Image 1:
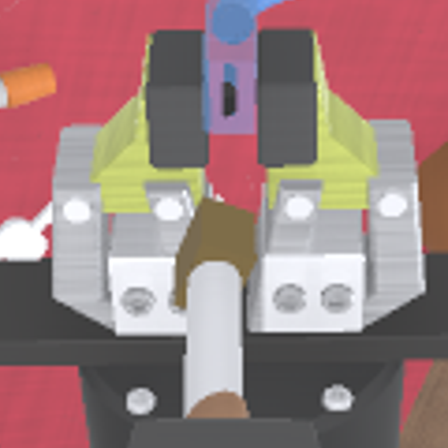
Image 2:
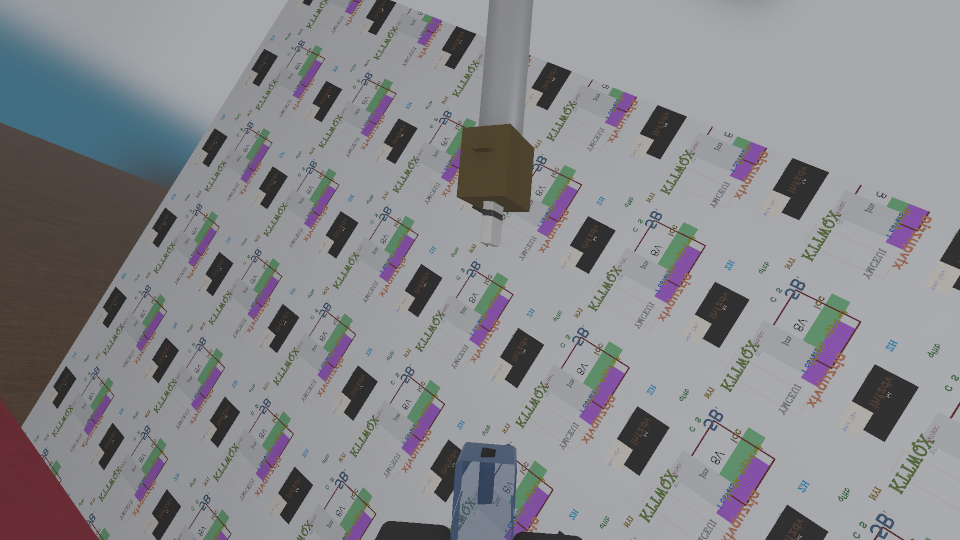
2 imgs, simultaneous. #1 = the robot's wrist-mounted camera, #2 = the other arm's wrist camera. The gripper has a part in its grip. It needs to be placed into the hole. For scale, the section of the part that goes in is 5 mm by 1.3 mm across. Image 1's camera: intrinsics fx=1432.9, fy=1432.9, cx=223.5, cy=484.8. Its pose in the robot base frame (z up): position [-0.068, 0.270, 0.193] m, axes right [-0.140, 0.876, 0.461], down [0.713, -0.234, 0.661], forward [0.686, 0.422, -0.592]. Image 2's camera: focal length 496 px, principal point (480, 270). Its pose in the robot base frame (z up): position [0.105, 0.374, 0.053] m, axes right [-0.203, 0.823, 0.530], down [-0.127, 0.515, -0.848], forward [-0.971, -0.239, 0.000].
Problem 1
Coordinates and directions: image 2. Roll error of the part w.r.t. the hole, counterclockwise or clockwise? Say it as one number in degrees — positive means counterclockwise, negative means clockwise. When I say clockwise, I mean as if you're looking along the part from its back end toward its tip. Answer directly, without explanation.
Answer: -21.0
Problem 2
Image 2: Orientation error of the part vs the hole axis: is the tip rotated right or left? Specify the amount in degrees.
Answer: Left, 1.0°
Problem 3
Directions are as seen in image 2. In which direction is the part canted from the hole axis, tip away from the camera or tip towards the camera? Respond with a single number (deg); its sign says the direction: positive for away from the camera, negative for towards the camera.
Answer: +2.4
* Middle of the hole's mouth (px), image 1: (229, 99)
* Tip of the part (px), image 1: (214, 208)
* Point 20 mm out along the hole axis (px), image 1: (227, 173)
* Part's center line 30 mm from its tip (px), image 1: (213, 359)
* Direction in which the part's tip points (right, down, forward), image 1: [0.00, -0.72, 0.69]
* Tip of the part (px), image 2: (491, 244)
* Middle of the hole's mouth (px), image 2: (488, 452)
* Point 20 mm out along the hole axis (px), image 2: (497, 307)
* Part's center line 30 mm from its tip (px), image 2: (507, 45)
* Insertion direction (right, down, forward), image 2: [-0.07, 0.99, -0.12]
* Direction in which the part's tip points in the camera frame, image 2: [-0.08, 0.99, -0.07]
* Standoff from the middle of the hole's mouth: 28.9 mm
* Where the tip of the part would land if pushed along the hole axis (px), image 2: (477, 451)
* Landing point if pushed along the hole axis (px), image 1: (219, 98)
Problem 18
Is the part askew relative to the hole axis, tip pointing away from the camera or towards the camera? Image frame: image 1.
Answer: Towards
